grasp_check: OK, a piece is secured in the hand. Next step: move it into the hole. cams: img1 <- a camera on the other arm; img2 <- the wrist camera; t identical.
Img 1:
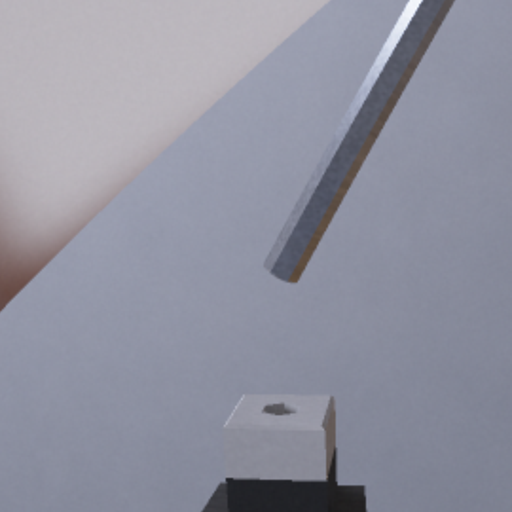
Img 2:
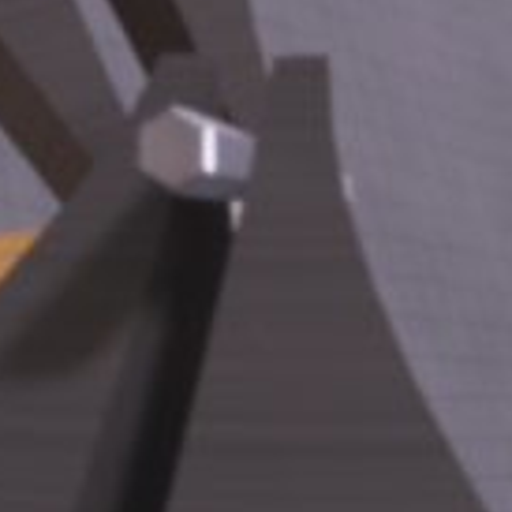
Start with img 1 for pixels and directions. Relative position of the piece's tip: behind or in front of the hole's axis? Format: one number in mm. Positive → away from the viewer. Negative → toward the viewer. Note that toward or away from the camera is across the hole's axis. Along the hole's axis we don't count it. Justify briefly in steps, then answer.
Img 1: tip at (279, 275), hole at (281, 409)
Img 2: tip at (334, 190), hole at (273, 209)
Let g be the gap along the axis, d the offset away from img 1's camera, and s the offset to the right in img 1
s ≈ 0.2 mm
In img 1 it looks 14.5 mm out along the axis: 0.95 g + 0.31 d = 14.5
In img 2 it looks 2.1 mm across the axis (down is positive): 1.0 d - 0.09 s = 2.1
Solving: g = 14.6 mm, d = 2.1 mm
=> 2.1
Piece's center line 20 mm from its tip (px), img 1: (367, 114)
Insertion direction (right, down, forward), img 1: [0.00, 0.99, 0.12]
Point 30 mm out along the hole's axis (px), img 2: (385, 123)
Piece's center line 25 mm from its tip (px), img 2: (306, 183)
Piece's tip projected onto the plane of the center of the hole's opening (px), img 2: (283, 227)
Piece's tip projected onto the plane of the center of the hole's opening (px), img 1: (282, 403)
